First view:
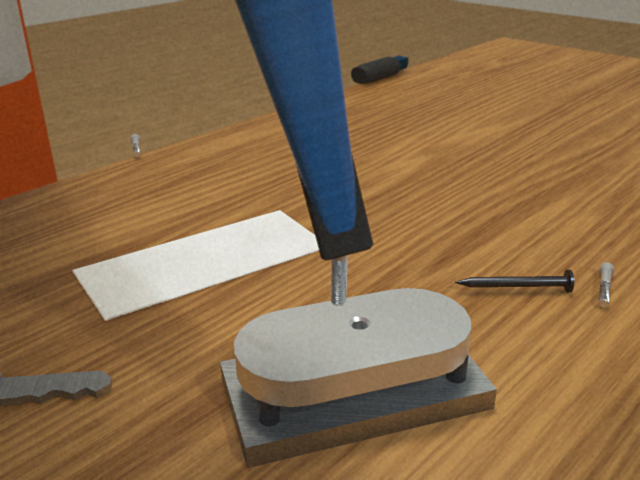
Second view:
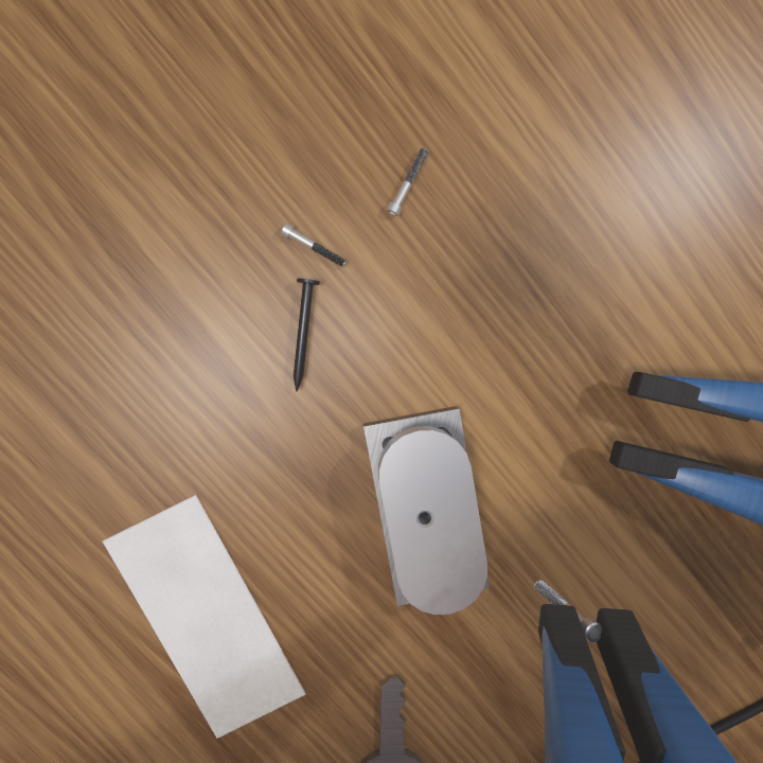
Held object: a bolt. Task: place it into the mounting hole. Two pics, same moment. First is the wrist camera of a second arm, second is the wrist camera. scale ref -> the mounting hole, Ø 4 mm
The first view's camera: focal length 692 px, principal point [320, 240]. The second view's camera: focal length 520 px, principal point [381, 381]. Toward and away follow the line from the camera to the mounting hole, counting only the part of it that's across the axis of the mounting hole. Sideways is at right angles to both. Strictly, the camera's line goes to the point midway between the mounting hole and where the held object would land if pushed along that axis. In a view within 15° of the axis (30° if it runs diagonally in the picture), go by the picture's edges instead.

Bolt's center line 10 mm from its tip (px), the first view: [339, 262]
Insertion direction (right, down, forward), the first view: [0.01, 0.88, 0.47]
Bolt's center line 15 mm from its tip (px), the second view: [574, 616]
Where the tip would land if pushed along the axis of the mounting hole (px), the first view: [338, 399]
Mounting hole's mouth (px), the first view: [359, 323]
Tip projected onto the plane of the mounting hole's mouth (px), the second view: [511, 546]
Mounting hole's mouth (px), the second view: [425, 519]
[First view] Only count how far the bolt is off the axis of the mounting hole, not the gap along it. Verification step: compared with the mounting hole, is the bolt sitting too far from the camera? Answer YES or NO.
NO
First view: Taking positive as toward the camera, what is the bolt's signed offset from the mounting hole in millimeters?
+27.8 mm
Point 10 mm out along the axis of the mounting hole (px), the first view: [360, 288]
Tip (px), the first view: [338, 301]
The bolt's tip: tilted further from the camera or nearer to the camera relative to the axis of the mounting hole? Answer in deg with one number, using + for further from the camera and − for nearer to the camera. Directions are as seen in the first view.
12
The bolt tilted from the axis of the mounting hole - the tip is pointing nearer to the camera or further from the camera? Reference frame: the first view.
Further
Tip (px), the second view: [539, 585]
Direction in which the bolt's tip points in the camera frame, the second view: [-0.26, -0.10, 0.96]
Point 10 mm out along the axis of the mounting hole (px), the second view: [429, 531]
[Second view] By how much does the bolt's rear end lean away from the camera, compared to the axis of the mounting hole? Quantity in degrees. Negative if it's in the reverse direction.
7
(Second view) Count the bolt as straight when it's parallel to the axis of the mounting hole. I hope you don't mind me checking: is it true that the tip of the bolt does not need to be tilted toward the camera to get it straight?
Yes
